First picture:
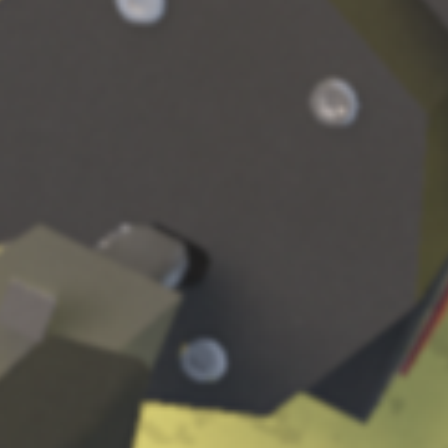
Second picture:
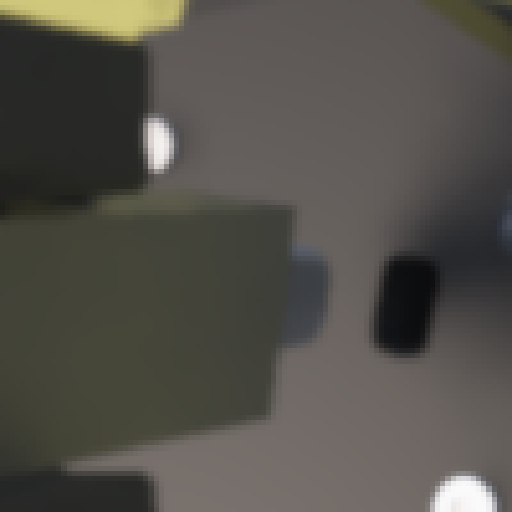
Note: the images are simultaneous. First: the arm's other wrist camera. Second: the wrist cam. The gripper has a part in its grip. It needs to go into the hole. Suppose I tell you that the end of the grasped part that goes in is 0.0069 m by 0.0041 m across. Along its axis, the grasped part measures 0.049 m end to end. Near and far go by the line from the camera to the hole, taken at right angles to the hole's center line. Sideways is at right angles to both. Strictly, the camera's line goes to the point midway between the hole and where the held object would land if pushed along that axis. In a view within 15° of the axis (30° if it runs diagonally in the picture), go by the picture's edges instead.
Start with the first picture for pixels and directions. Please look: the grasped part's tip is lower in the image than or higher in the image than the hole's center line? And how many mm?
higher, 1.4 mm
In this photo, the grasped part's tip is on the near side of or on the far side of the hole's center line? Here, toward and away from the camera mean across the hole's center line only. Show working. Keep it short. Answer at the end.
The first picture: tip at [160, 246], hole at [171, 256]
The second picture: tip at [310, 293], hole at [405, 305]
Let g be the gap along the axis, d the offset away from the first picture's camera, and s the offset downward in the first picture
s ≈ -1.4 mm
In the first picture it looks 0.0 mm out along the axis: 0.51 g + 0.86 d + 0.01 s = 0.0
In the second picture it looks 6.6 mm out along the axis: 0.39 g - 0.8 d - 0.46 s = 6.6
Solving: g = 6.9 mm, d = -4.1 mm
So: near side
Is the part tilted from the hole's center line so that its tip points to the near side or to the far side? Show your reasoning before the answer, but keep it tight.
If it were straight, the part would be seen about 31° from end-on
It's seen about 33° from end-on
Its rear end leans 33 - 31 = 2° to the far side, so its tip points to the near side
So: near side
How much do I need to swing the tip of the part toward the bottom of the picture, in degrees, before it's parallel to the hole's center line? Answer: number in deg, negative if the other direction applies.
-3
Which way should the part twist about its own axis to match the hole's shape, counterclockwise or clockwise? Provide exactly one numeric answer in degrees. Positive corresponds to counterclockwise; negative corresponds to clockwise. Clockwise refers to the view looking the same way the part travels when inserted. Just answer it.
-3
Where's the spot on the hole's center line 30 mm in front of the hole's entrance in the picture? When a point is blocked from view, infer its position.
[28, 392]
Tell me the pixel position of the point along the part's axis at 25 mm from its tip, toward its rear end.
[19, 357]
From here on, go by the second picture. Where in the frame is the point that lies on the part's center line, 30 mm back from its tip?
[92, 319]
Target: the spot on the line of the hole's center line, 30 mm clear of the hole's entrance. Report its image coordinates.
[208, 304]
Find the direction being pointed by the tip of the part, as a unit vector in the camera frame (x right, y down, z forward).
[0.39, -0.04, 0.92]
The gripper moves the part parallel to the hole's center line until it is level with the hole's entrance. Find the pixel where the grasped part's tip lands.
[351, 294]
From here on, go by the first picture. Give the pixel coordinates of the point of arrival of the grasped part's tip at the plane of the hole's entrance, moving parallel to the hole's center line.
[189, 219]
